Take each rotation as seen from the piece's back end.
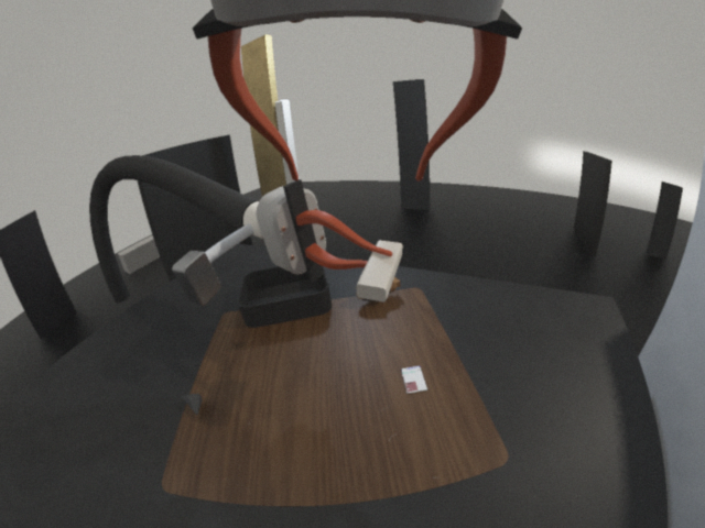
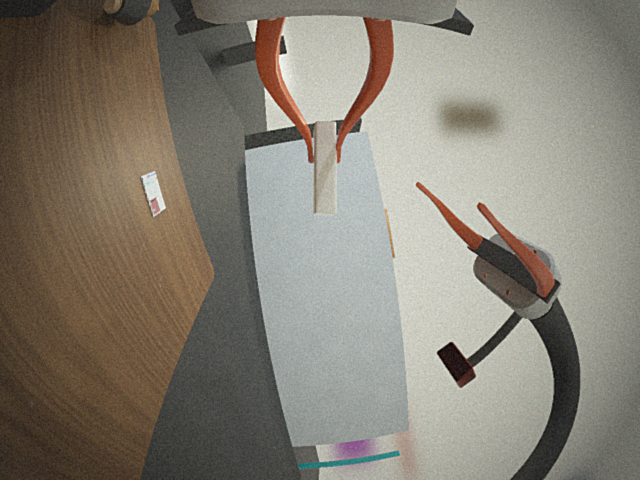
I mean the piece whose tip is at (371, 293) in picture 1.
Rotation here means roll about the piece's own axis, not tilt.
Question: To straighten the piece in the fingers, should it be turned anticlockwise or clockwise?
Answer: Clockwise
